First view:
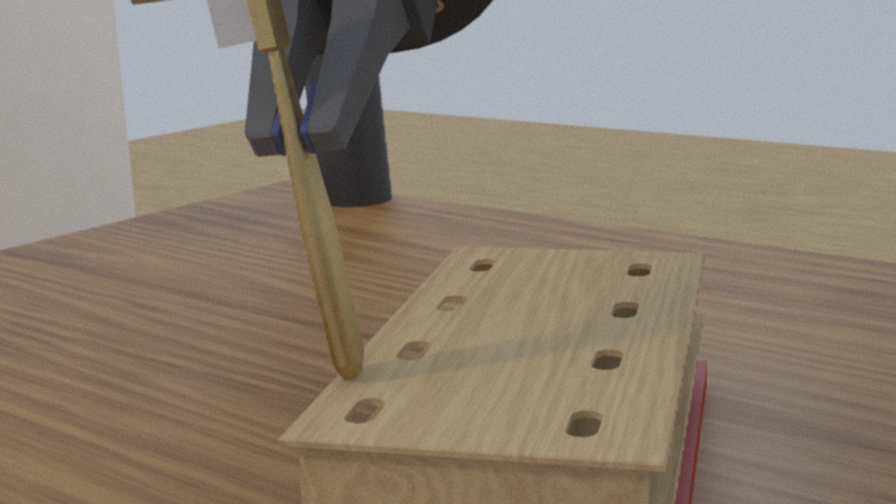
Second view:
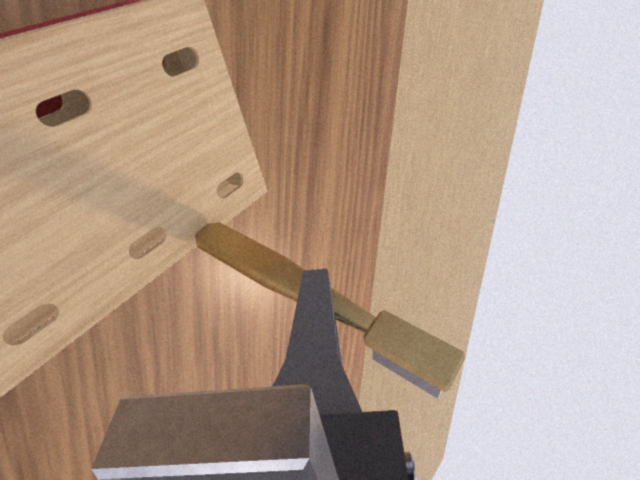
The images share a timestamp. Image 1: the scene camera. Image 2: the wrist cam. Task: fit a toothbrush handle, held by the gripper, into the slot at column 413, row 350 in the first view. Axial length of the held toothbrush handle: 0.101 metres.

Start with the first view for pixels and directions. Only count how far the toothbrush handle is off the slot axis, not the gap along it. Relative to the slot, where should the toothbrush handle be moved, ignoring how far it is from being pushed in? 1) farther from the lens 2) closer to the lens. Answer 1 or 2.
1
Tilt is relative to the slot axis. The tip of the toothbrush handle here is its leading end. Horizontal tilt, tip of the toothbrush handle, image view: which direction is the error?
Right
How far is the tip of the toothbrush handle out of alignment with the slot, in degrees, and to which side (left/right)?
9.7 degrees, right
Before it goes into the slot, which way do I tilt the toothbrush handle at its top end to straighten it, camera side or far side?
Camera side
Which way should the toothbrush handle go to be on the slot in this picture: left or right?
right
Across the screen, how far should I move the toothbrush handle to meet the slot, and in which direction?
14.5 mm to the right
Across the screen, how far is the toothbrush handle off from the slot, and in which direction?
14.5 mm to the left
